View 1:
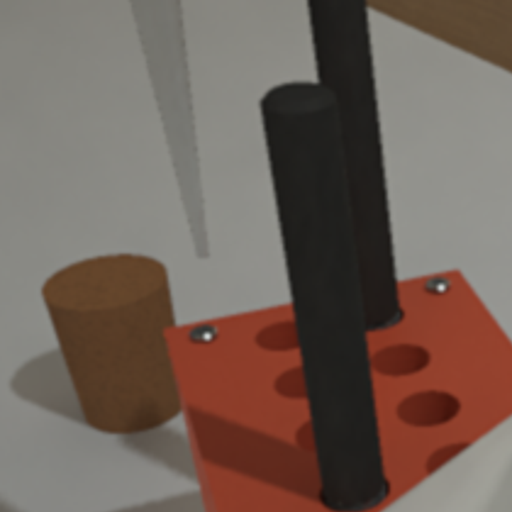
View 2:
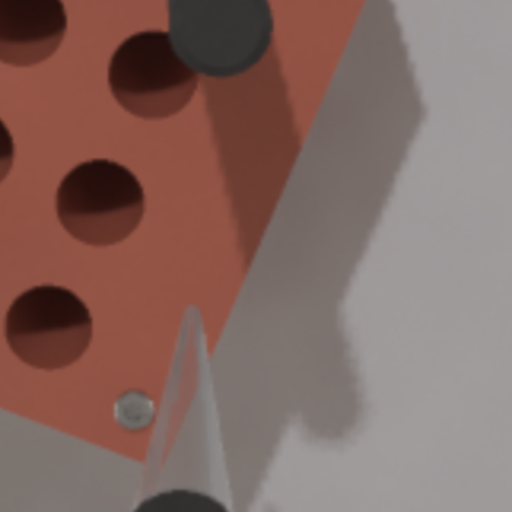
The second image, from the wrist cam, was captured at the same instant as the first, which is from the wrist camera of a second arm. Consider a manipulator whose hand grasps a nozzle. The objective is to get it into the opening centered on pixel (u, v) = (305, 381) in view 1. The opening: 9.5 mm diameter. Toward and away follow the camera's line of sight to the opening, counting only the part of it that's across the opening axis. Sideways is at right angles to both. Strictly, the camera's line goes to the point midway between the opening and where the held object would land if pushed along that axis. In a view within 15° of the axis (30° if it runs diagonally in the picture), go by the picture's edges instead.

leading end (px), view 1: [203, 256]
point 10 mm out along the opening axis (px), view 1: [296, 325]
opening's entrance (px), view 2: [100, 202]
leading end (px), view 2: [192, 313]
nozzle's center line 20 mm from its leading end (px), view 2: [189, 382]
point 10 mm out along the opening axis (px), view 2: [97, 225]
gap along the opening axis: 23.4 mm
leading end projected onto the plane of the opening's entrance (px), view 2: [189, 252]
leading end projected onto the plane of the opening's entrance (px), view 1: [231, 393]
